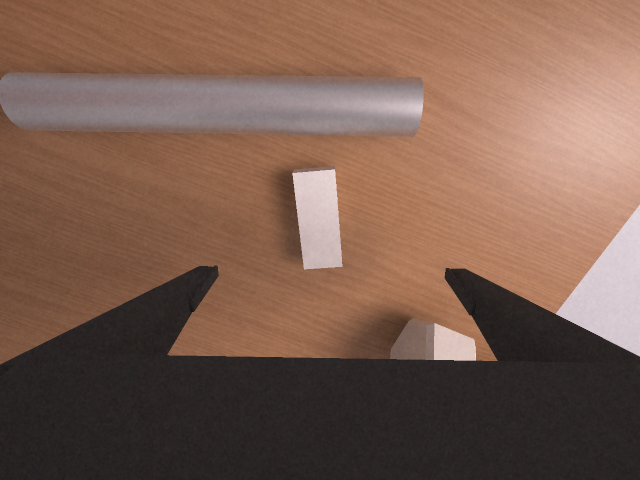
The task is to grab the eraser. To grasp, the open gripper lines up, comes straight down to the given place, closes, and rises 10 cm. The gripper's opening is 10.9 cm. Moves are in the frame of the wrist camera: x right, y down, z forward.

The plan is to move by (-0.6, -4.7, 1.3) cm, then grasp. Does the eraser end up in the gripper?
Yes
